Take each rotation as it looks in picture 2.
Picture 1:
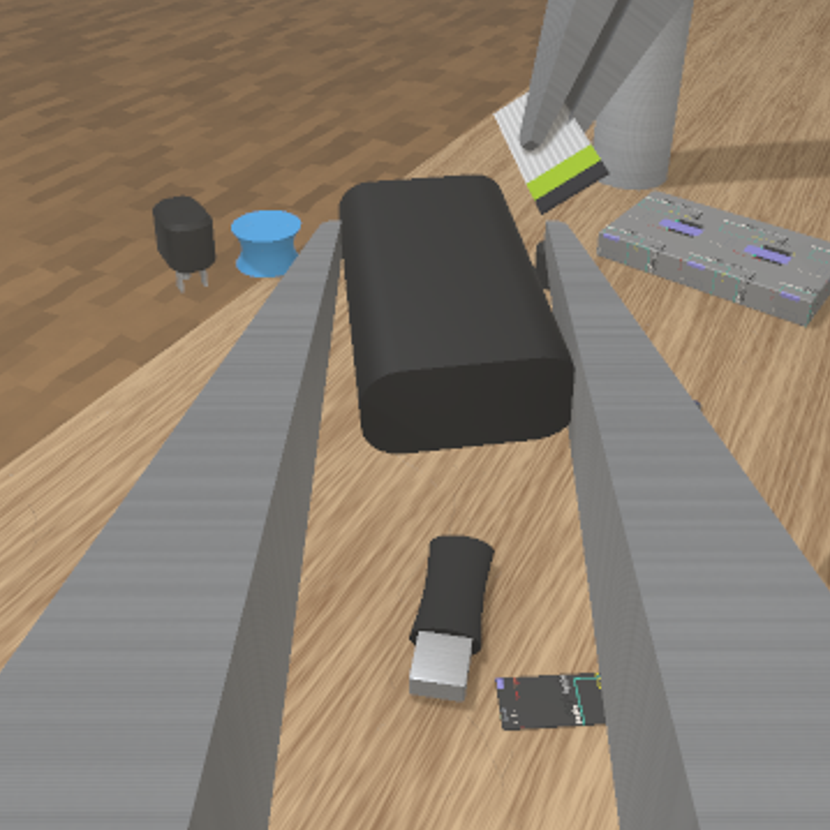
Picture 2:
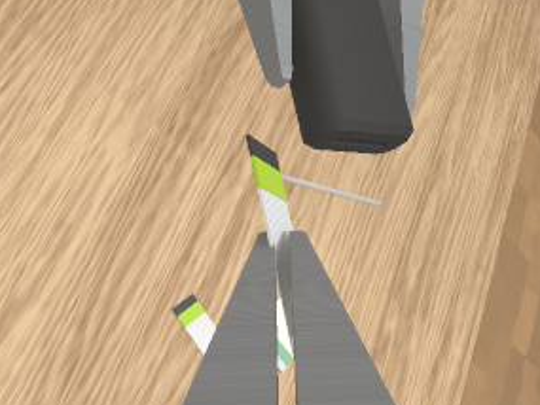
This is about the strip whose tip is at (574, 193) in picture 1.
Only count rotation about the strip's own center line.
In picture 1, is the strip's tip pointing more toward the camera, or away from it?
toward
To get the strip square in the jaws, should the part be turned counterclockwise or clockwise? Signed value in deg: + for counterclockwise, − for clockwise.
-22
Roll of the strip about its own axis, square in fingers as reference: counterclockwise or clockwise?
counterclockwise
